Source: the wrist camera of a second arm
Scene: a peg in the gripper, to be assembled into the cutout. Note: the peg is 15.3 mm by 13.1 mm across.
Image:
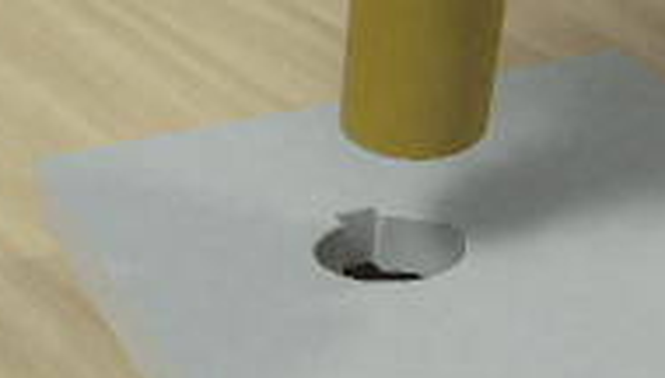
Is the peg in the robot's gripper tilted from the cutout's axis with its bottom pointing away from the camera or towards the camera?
Away
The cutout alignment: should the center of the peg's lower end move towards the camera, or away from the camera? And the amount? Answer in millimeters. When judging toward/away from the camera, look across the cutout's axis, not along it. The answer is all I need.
Away, 0.7 mm
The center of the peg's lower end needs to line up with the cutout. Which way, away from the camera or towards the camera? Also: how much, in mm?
Away, 0.7 mm
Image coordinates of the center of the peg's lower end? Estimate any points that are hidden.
[412, 120]
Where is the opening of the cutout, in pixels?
[390, 247]
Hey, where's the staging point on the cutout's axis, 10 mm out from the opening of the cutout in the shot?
[394, 144]
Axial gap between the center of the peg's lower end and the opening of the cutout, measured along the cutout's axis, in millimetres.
12.5 mm
